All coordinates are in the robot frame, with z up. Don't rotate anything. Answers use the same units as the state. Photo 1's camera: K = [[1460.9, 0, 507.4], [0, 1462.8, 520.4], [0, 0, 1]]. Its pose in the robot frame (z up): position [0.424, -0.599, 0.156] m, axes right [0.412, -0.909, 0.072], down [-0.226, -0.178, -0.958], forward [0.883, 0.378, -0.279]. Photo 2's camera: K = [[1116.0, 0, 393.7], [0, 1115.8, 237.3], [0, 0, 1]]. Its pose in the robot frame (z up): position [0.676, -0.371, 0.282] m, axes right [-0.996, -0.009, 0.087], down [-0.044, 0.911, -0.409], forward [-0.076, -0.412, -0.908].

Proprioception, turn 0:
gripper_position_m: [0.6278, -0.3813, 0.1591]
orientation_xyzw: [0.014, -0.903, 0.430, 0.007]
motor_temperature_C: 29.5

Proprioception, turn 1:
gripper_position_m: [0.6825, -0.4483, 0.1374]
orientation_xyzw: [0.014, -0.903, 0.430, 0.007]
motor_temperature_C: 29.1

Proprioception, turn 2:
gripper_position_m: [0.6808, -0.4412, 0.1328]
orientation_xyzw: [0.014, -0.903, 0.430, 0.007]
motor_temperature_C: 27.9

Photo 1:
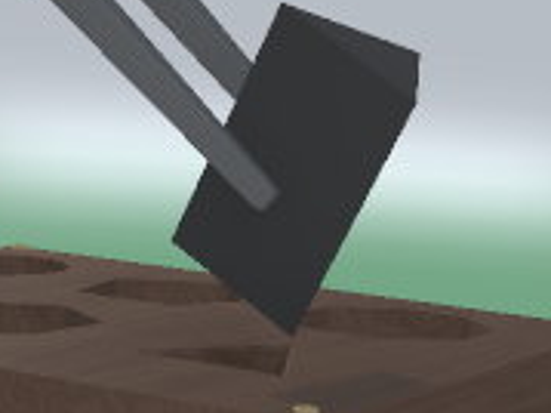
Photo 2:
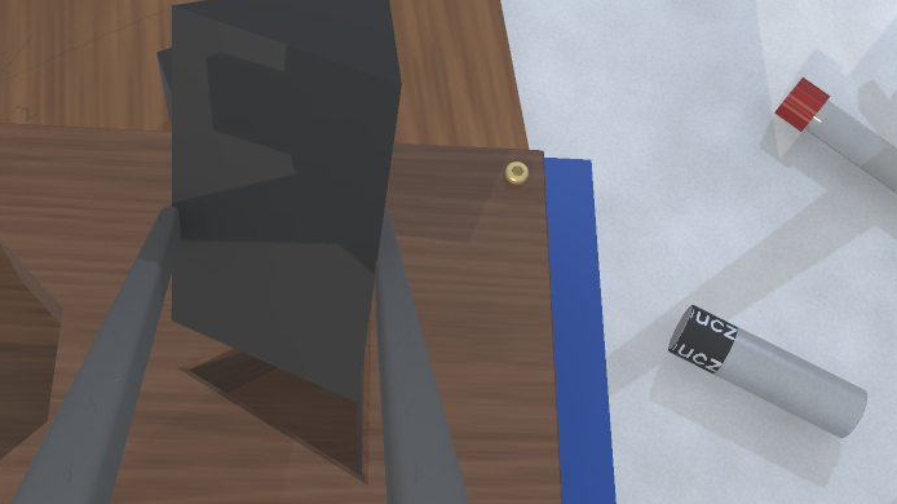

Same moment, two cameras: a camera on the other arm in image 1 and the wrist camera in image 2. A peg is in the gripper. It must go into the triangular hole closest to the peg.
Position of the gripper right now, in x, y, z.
[0.6808, -0.4412, 0.1328]
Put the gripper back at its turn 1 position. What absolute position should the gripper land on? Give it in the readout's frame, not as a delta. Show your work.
Now at [0.6808, -0.4412, 0.1328]
Move by [0.0017, -0.0071, 0.0046]
x: 0.6808 + 0.0017 = 0.6825
y: -0.4412 - 0.0071 = -0.4483
z: 0.1328 + 0.0046 = 0.1374
=> [0.6825, -0.4483, 0.1374]
